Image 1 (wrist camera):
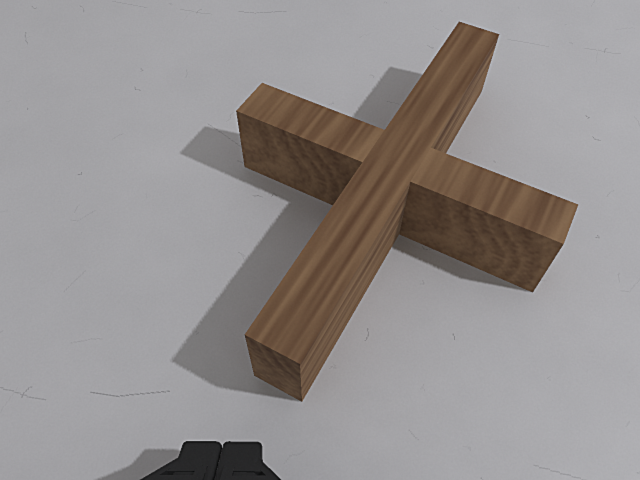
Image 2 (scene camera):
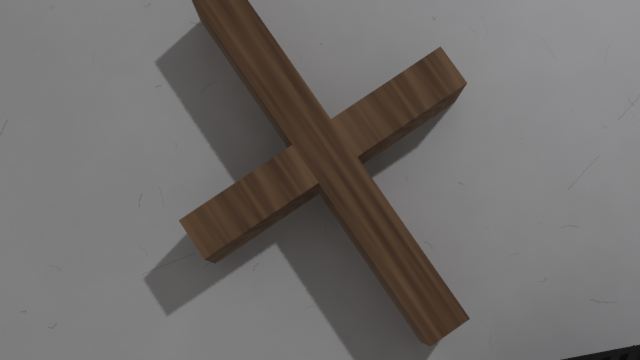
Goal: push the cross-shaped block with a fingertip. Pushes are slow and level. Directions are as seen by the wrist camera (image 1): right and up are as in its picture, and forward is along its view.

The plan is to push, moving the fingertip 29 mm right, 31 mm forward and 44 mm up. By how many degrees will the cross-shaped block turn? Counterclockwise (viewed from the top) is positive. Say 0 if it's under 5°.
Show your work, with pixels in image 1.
The push goes from (223, 464) to (333, 283).
In image 1, it goes mostly up.
The center of mass is at (392, 183). Projected to the push's height, it's at (390, 191).
The push's line passes through the center of mass.
Pushing up, through the center of mass, slides it with almost no turn.
Answer: 0
